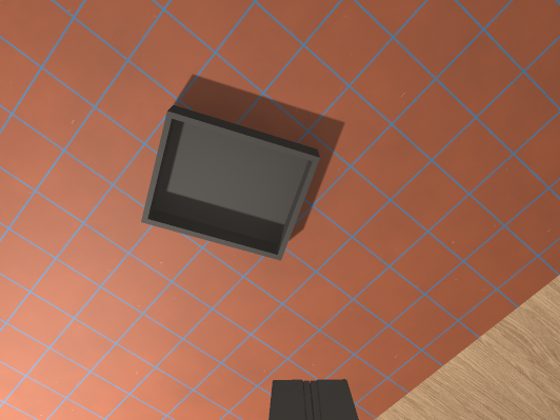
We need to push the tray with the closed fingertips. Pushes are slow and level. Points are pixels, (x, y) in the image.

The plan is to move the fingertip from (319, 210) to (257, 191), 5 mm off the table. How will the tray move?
It slides along with almost no turn.

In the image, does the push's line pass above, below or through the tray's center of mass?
Through it

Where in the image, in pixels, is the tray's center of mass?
(229, 183)

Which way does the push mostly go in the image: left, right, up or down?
left
